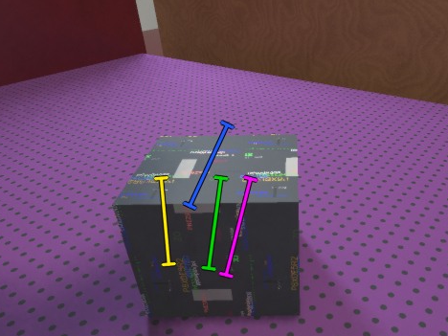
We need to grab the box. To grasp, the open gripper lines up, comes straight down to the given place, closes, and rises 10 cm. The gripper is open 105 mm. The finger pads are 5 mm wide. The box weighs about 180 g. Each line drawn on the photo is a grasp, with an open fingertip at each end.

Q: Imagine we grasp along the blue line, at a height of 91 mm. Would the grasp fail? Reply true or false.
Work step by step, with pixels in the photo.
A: Open fingertips: (189, 205) and (227, 124)
Way in: clear.
Between the pads: nothing. They close 5 mm short of it.
Answer: true
